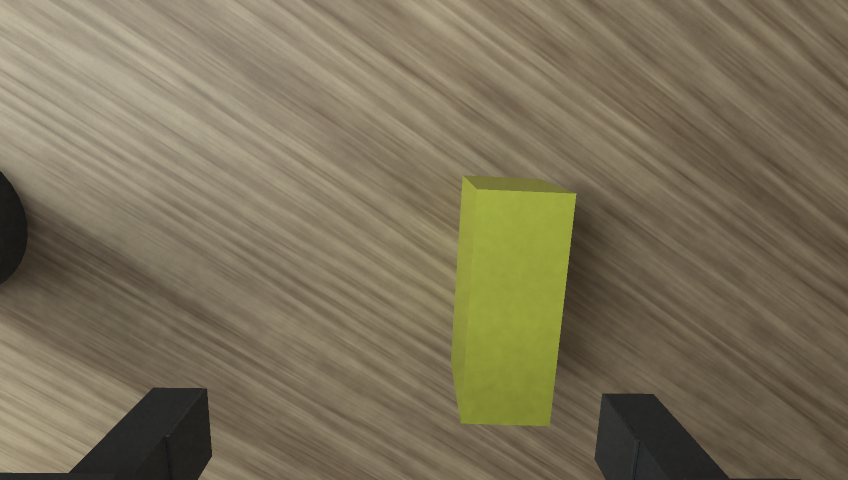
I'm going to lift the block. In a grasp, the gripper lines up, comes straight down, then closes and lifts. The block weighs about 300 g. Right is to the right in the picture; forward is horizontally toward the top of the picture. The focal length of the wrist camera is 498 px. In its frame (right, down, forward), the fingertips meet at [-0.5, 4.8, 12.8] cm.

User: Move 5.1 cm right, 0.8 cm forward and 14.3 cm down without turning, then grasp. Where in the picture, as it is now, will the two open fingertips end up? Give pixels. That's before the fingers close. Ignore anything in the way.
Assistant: [410, 253] and [596, 257]

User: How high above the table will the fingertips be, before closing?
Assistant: 2.7 cm

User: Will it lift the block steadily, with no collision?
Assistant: Yes.
